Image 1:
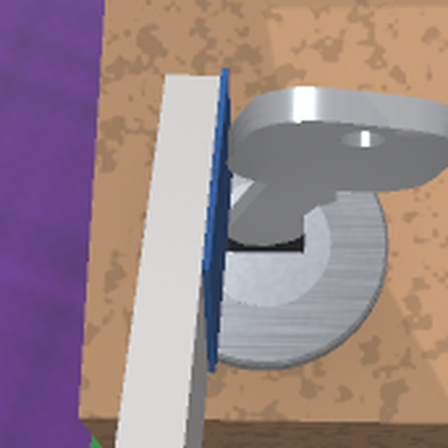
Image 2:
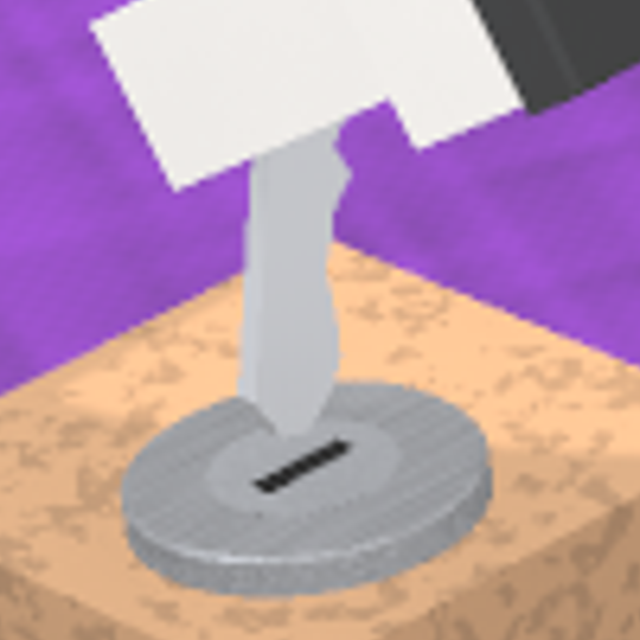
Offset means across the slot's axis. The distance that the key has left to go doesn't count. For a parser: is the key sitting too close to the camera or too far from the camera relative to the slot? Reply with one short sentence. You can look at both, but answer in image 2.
It is too close to the camera.
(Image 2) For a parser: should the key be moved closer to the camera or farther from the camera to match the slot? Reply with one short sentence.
It should be moved farther from the camera.
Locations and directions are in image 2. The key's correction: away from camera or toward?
Away from the camera.
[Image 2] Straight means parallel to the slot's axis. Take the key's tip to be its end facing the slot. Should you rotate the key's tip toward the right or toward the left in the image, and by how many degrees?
Toward the right, 11.7°
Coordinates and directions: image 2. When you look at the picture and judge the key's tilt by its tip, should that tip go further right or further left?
The tip should go further right.
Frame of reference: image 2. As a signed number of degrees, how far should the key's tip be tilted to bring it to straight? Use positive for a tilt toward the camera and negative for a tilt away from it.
-9.3°
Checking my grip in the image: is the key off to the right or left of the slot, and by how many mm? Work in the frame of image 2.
Left, 0.8 mm
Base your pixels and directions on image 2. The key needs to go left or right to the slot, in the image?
Right
